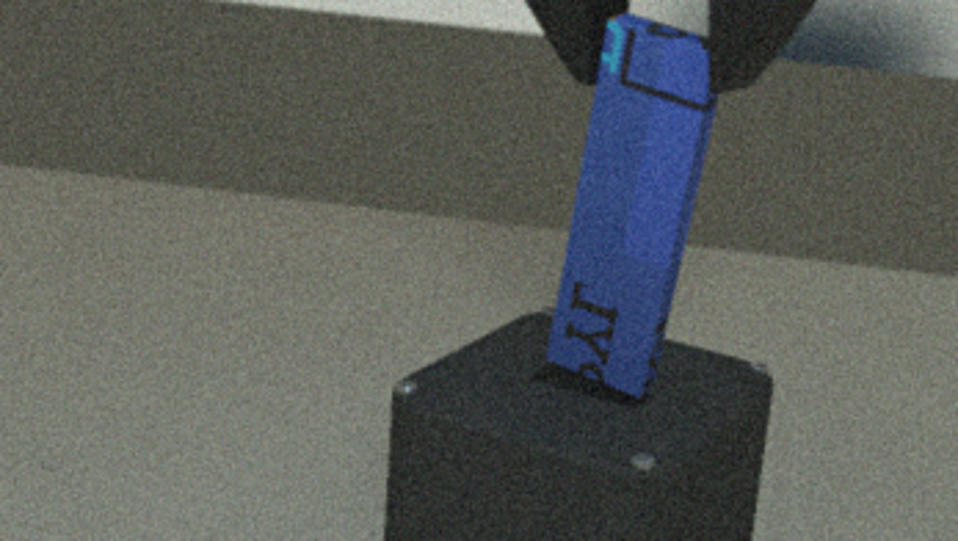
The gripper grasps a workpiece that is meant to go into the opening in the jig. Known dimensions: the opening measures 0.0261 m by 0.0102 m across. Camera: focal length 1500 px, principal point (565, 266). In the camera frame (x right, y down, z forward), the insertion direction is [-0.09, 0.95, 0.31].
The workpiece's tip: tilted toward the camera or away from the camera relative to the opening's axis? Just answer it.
away
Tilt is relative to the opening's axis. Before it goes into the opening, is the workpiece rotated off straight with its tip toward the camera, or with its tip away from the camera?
It's rotated with its tip away from the camera.
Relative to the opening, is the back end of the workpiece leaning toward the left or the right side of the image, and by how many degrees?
Toward the right side, 5 degrees
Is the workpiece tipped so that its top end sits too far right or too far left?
right
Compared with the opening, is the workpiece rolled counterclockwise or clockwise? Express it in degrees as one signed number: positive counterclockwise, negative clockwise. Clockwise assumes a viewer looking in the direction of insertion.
2
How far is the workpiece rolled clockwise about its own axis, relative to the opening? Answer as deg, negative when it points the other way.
-2
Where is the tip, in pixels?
(599, 374)
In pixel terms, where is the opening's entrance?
(591, 386)
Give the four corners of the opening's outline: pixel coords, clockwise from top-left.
(527, 378), (550, 364), (654, 394), (634, 409)
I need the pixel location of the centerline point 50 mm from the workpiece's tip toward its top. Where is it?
(642, 164)
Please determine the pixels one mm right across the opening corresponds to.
4.6
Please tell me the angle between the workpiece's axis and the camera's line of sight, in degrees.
60°
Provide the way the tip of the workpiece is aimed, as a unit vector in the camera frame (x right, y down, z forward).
[-0.16, 0.88, 0.44]
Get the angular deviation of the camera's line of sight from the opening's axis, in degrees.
67°
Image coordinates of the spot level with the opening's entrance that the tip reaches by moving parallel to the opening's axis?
(598, 387)
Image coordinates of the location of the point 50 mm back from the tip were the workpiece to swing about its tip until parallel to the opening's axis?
(622, 152)
